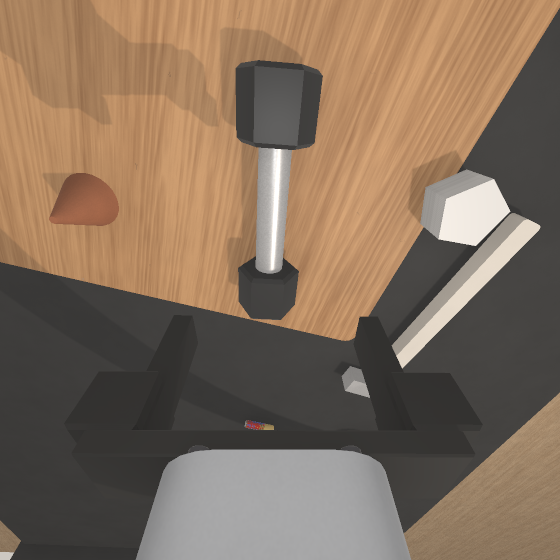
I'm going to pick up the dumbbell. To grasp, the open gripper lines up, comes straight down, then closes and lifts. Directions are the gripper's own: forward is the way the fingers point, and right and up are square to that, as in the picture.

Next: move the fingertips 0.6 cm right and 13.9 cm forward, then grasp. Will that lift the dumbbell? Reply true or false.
true

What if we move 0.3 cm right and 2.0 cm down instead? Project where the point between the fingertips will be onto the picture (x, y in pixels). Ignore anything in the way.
(282, 363)

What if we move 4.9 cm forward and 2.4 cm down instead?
(276, 303)

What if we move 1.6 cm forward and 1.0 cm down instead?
(276, 321)

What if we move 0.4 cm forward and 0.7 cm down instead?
(276, 335)

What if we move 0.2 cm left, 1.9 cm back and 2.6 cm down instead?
(270, 410)

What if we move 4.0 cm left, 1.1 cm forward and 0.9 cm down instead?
(187, 327)

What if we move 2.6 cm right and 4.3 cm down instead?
(328, 395)

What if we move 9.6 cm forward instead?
(277, 235)
